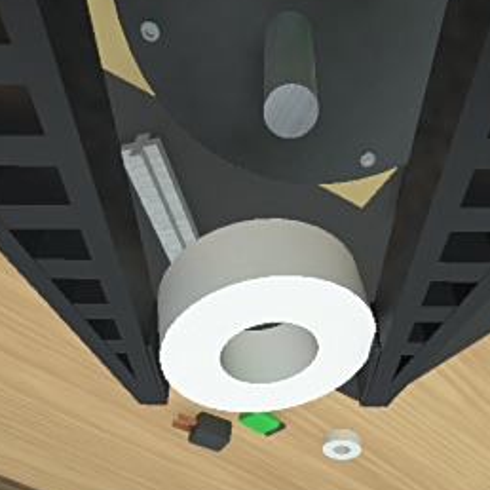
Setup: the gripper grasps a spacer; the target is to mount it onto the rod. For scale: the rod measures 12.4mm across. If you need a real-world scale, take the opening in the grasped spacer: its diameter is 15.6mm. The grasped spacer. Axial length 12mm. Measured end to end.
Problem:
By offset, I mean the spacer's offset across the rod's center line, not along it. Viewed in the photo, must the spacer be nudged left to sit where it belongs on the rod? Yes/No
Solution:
No
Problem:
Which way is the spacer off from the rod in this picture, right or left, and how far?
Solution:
Left, 6.5 mm
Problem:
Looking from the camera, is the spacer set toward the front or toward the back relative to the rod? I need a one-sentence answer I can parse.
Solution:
It is set toward the front.
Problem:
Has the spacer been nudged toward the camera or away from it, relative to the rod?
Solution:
Toward it
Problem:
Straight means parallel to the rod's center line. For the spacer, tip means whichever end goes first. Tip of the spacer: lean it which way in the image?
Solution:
Right
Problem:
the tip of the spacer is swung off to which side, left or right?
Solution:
left
